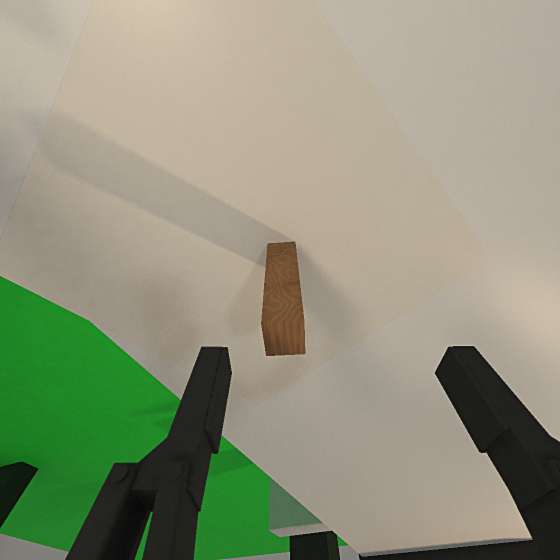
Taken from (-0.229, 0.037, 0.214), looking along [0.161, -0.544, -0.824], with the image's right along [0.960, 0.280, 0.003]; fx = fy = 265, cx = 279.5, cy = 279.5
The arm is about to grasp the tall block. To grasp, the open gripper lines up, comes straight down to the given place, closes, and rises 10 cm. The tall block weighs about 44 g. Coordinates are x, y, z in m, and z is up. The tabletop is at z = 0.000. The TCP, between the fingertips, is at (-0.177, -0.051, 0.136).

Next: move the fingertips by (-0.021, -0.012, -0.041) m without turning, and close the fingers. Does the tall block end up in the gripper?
Yes.

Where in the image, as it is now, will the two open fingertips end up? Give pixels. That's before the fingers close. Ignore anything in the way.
(202, 310) and (363, 309)

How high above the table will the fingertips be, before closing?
0.094 m

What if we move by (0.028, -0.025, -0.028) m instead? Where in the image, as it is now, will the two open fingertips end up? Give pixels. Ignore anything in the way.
(274, 356) and (431, 356)

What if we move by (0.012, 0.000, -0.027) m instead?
(259, 323) and (434, 323)
